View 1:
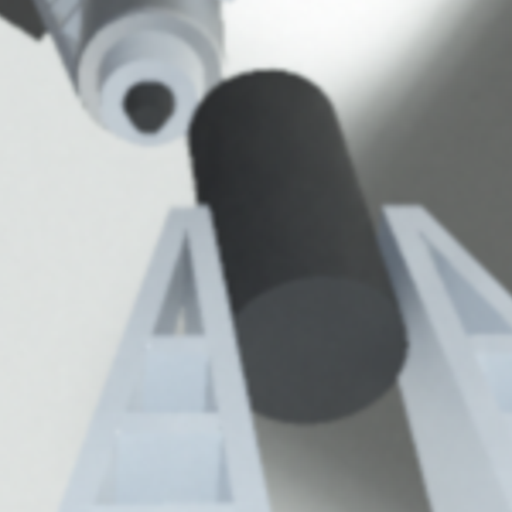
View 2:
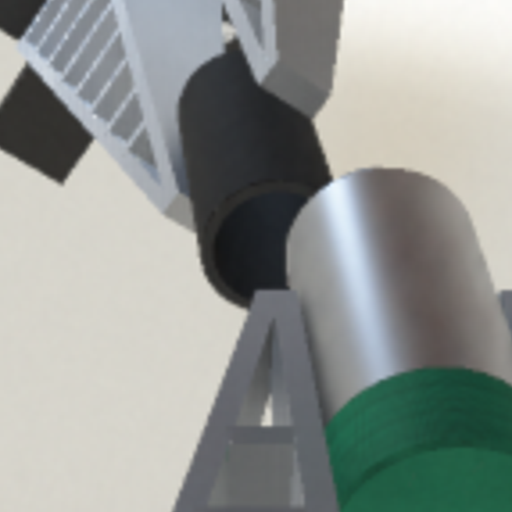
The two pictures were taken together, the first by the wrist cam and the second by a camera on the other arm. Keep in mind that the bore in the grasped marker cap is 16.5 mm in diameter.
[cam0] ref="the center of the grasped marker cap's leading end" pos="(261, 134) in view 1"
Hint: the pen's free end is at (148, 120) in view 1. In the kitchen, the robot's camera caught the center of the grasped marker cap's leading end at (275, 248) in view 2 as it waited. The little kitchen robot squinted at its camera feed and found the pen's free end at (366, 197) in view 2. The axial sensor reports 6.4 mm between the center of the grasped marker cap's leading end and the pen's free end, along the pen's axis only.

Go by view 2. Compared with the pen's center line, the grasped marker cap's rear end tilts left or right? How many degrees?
3° left
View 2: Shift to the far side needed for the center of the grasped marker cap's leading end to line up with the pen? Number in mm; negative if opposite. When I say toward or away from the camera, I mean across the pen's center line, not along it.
-9
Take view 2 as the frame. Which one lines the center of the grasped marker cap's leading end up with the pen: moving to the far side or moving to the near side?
Near side
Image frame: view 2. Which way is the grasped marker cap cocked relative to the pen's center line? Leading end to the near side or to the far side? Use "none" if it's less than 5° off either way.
none
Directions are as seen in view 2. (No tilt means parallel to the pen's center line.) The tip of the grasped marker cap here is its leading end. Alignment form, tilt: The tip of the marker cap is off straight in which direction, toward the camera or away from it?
The tip is off straight by 3° toward the camera.
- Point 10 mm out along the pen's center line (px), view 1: (147, 158)
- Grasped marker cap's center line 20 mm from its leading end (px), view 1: (281, 216)
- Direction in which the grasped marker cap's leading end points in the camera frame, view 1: [0.01, -0.58, 0.82]
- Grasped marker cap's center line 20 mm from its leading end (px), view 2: (259, 183)
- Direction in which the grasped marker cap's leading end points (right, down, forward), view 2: [0.02, 0.52, -0.85]
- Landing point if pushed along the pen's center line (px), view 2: (279, 274)
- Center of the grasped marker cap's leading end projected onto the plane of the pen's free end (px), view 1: (259, 110)
